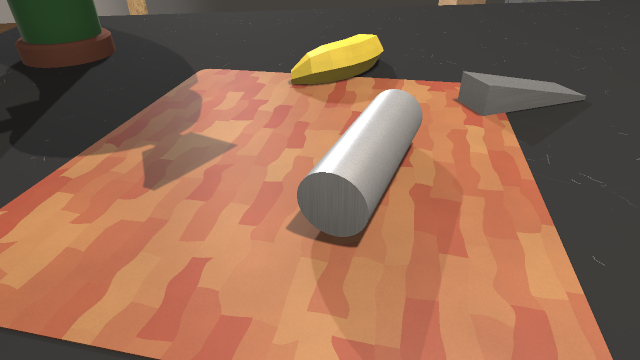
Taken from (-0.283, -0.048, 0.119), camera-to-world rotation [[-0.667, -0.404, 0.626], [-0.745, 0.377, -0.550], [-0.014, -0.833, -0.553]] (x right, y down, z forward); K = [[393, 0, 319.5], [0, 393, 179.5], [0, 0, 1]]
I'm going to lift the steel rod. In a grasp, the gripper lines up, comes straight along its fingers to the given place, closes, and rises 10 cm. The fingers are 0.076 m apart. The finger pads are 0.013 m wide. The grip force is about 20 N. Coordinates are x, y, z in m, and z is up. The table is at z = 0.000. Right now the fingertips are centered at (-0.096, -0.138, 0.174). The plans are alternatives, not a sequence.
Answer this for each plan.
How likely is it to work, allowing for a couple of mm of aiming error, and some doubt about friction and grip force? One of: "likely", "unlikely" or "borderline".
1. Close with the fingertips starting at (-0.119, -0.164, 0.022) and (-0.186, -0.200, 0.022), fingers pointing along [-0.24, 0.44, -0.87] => borderline
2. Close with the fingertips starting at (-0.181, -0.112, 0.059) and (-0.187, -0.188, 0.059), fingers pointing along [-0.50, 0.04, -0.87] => unlikely
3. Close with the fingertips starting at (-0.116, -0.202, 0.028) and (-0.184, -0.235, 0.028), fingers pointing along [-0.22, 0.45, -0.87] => unlikely
